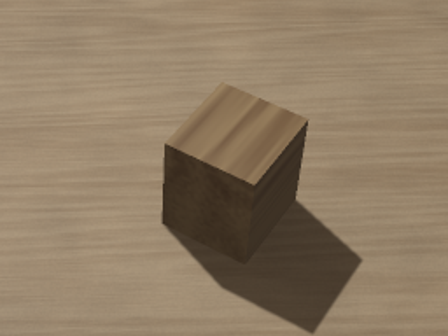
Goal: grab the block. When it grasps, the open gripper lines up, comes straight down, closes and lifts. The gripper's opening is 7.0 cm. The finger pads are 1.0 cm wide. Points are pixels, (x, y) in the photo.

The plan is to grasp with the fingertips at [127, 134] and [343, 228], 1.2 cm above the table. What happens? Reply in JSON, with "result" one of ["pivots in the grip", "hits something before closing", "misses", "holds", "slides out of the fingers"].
{"result": "holds"}
